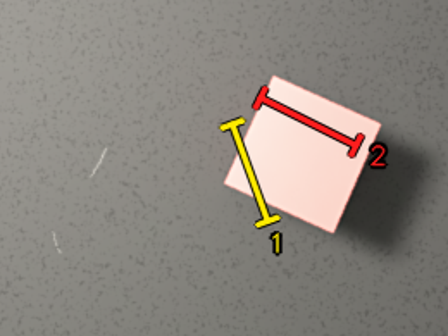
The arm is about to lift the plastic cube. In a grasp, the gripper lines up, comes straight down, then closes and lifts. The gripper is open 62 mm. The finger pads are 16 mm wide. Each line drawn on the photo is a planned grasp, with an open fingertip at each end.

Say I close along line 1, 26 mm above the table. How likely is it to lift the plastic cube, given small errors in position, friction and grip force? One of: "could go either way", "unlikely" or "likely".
unlikely
